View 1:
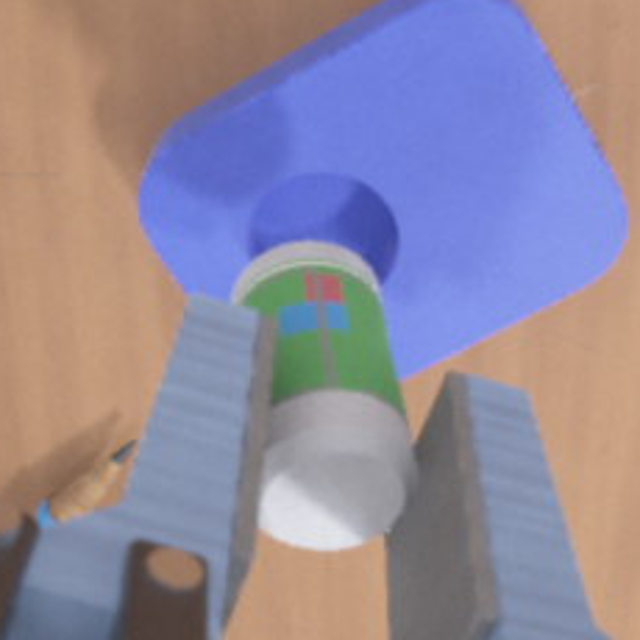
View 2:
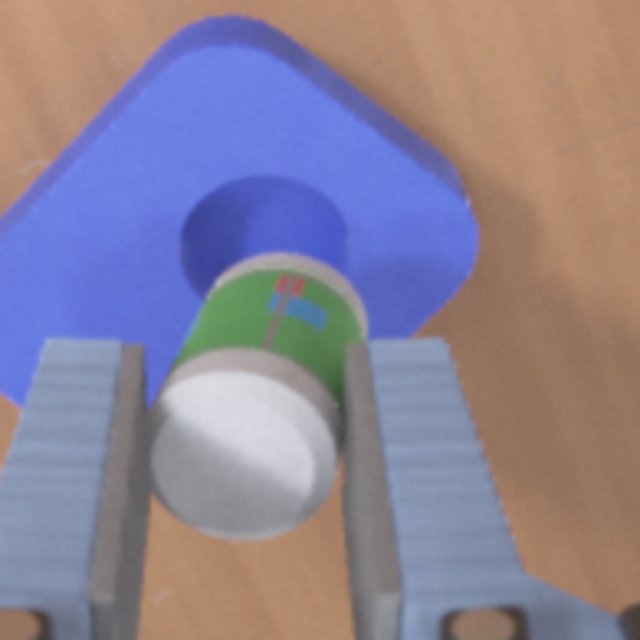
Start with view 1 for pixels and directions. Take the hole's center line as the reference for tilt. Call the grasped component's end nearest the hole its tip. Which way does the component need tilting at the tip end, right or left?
Right
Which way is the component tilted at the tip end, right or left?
Left
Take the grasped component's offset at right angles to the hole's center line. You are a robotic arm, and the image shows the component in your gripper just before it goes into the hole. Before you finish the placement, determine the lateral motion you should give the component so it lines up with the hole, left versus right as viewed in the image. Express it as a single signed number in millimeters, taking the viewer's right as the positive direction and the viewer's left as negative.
+2.2 mm
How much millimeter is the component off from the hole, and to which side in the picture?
2.2 mm to the left
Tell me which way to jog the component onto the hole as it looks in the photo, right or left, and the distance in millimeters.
Right, 2.2 millimeters
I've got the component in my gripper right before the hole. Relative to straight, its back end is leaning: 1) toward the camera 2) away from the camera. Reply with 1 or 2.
2
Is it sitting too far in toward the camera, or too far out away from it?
Too far in toward the camera
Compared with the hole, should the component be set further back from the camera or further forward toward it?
Further back
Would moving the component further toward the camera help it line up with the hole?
No
